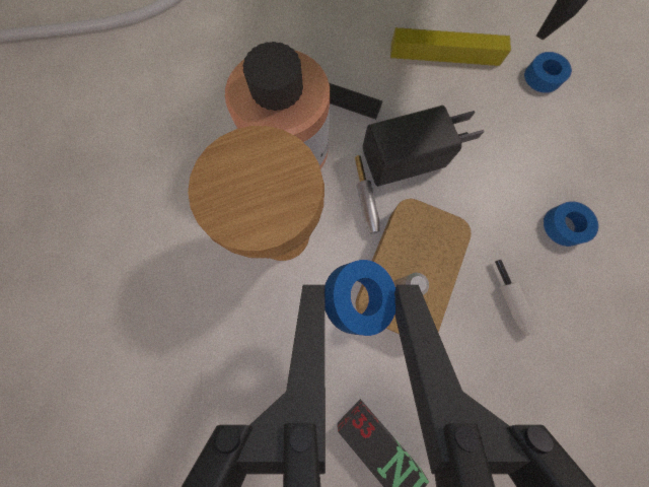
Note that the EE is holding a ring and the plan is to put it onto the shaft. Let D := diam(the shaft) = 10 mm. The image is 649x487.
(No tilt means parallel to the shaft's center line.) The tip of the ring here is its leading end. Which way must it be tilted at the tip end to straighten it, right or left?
right

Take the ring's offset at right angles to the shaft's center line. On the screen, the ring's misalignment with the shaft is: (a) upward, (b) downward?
(b) downward

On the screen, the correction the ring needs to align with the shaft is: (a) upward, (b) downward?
(a) upward

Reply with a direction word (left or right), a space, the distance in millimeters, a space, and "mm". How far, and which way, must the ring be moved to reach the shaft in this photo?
right 28.6 mm
